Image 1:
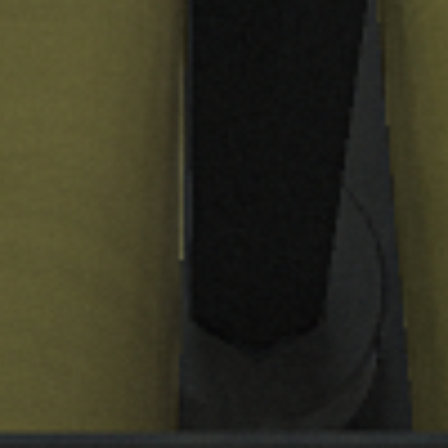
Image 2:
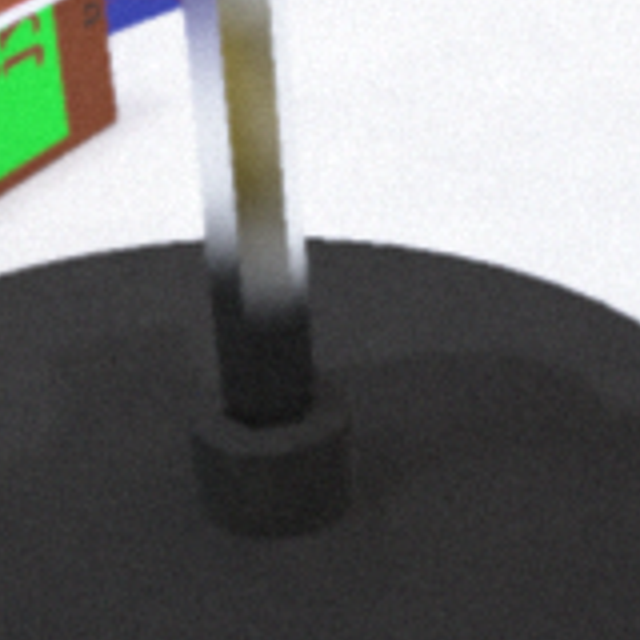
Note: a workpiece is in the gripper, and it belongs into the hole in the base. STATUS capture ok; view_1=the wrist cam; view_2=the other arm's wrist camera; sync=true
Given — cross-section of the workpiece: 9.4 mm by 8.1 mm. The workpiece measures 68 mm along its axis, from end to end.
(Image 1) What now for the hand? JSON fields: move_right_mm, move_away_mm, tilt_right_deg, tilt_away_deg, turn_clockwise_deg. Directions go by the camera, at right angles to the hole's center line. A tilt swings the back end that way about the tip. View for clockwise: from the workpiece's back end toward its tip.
{"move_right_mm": 0.0, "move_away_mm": 0.0, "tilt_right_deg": 0, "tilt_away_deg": 0, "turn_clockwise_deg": 0}
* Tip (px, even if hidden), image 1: [257, 276]
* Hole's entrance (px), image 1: [257, 280]
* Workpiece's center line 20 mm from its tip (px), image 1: [264, 173]
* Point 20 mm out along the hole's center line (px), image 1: [261, 179]
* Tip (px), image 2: [268, 395]
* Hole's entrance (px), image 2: [269, 405]
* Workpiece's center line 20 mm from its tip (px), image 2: [252, 210]
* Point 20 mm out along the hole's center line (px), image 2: [253, 222]
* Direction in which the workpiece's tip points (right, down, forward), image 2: [0.06, 0.86, 0.51]
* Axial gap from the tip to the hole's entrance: 1.1 mm
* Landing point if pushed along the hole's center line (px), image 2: [269, 405]
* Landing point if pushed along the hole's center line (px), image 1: [257, 280]

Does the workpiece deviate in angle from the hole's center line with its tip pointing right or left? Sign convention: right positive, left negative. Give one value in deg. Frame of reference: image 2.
0
